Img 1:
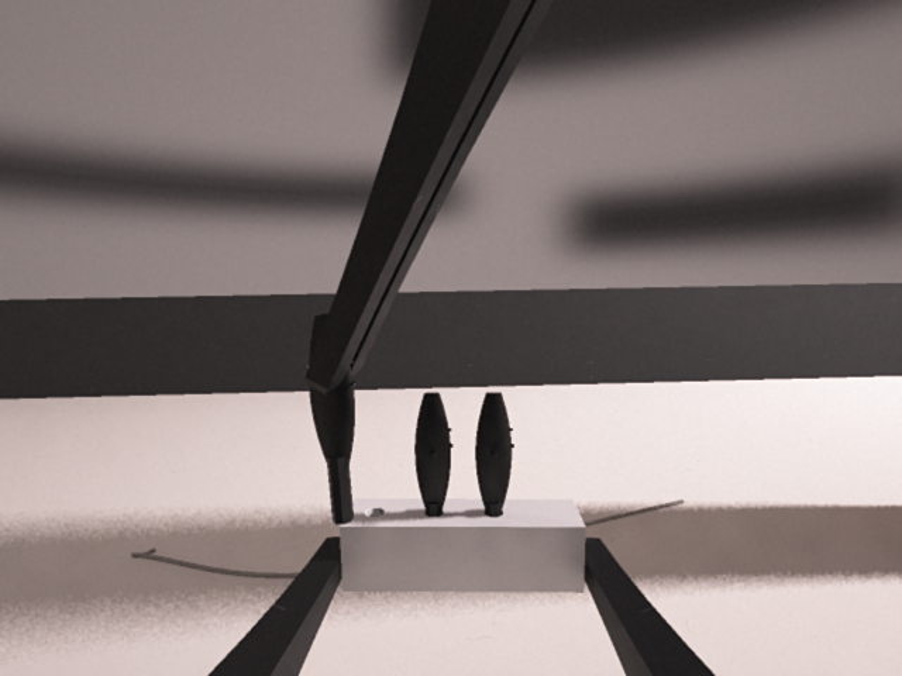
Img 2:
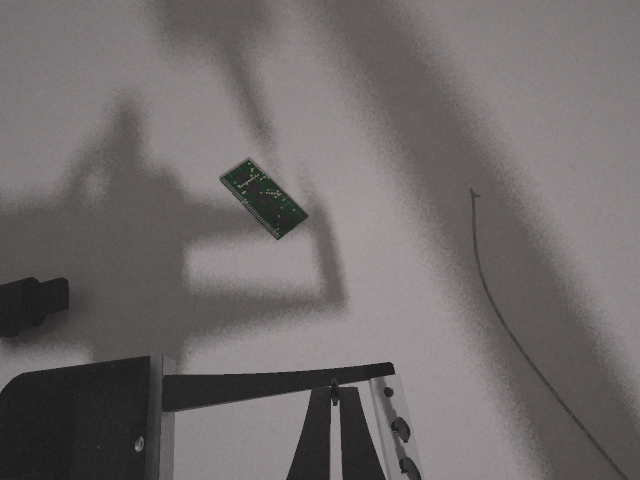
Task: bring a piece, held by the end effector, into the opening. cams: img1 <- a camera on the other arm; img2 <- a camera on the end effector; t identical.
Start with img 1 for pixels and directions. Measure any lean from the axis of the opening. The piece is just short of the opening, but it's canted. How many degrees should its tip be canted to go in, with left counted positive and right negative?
+2°

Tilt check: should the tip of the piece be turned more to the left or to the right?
left

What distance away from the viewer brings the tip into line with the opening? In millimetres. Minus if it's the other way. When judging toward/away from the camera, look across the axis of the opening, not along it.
23.0

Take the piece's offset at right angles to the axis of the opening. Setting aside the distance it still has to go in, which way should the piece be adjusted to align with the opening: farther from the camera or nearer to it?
Farther

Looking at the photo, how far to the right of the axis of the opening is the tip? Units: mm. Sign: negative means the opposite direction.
-6.6

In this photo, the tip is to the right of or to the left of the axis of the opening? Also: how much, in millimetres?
left, 6.6 mm
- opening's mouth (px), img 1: (374, 512)
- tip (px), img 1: (343, 519)
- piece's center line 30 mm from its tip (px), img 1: (329, 363)
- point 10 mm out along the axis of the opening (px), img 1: (373, 472)
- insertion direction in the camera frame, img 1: [0.01, 0.99, 0.15]
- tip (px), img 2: (335, 396)
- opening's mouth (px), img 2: (388, 391)
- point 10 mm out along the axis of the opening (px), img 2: (391, 390)
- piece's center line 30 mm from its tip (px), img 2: (334, 390)
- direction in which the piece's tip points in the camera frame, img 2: [0.05, 0.46, 0.88]
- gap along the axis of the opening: 11.1 mm
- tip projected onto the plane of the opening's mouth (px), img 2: (335, 397)
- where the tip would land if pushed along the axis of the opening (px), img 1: (345, 573)
